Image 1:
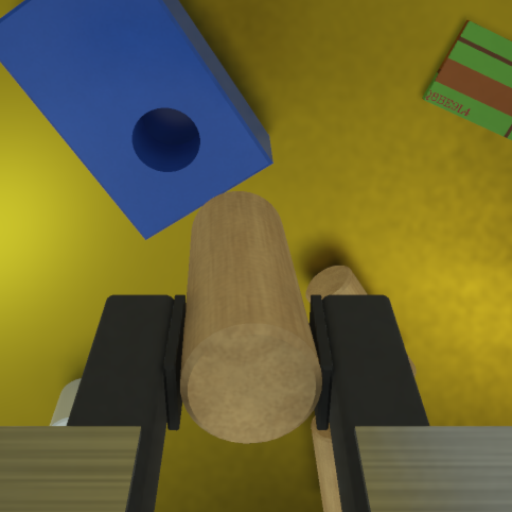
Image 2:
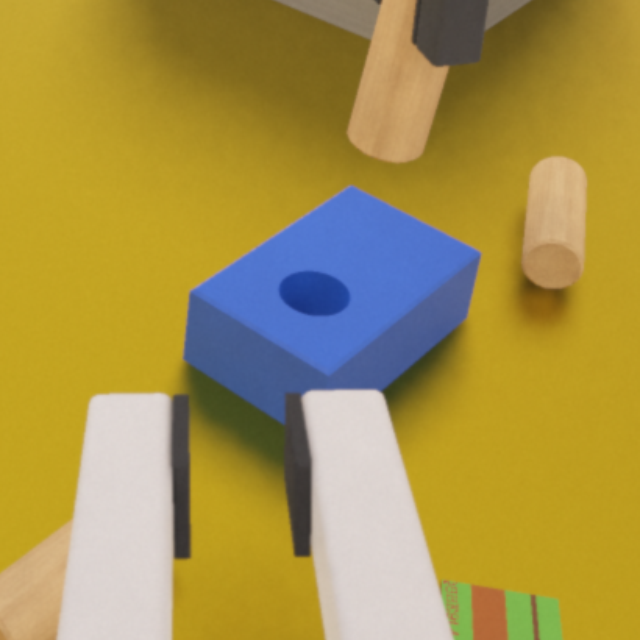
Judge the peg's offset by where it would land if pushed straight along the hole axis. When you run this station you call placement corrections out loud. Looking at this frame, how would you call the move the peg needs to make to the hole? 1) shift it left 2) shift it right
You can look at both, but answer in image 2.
1
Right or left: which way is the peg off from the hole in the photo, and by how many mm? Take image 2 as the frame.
Right, 9.9 mm
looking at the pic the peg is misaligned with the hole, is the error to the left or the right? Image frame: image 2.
to the right
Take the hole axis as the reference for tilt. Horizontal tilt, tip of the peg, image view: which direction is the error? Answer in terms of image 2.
Left
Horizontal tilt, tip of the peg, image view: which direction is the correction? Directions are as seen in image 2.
Right
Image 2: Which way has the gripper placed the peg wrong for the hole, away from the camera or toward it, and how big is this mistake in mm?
Toward the camera, 15.1 mm.
